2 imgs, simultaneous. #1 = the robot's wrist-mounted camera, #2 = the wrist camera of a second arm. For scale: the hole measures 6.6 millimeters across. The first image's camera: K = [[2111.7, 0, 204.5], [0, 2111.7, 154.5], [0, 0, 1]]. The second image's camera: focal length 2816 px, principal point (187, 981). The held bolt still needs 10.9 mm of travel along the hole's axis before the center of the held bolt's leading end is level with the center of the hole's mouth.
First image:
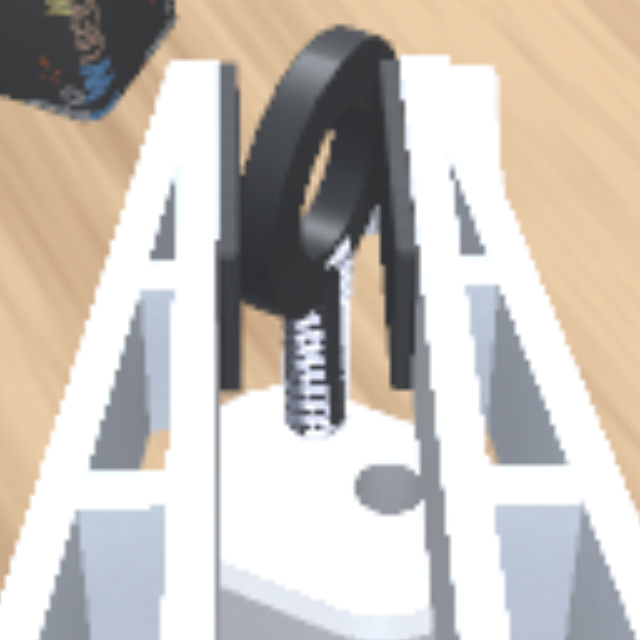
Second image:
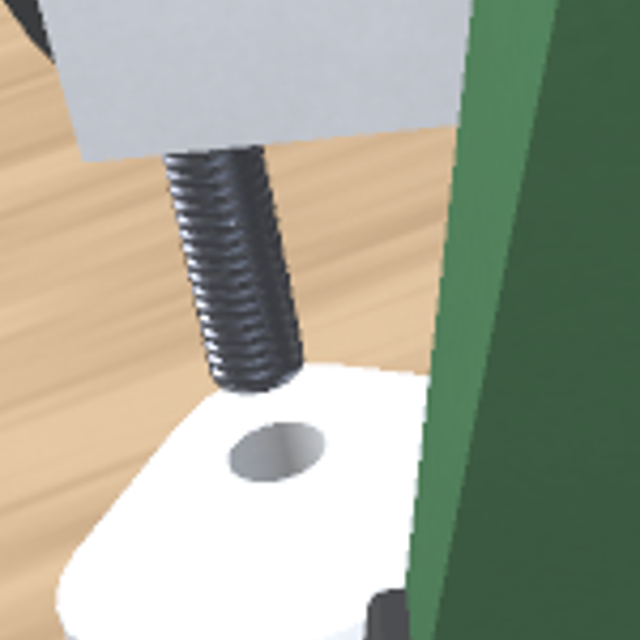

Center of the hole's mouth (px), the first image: (388, 488)
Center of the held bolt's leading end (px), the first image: (314, 415)
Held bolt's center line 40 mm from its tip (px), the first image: (319, 64)
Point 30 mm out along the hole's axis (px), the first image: (398, 248)
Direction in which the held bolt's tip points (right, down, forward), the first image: [0.03, 0.76, 0.65]
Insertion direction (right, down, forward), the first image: [0.03, 0.77, 0.63]
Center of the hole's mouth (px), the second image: (276, 451)
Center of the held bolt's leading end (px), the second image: (258, 368)
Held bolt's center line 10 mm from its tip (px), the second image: (228, 224)
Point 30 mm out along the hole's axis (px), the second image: (176, 30)
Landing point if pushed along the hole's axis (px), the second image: (292, 512)
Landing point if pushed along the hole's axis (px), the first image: (314, 497)

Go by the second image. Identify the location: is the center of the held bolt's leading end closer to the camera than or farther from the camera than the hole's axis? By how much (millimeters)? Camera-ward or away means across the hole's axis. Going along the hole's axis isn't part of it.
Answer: Closer, 7.0 mm

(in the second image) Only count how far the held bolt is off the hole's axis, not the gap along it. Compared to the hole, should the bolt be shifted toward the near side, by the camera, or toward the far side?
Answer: Toward the far side, 7.0 mm.
